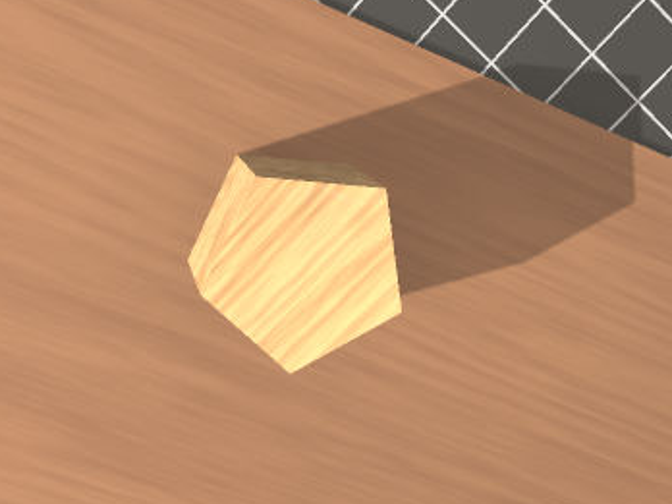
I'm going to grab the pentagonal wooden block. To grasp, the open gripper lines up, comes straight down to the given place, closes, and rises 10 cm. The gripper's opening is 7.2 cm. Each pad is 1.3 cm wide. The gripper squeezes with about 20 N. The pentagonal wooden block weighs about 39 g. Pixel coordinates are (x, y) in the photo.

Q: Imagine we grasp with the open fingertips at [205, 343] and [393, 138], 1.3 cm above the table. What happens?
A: It's held firmly, and lifts cleanly.
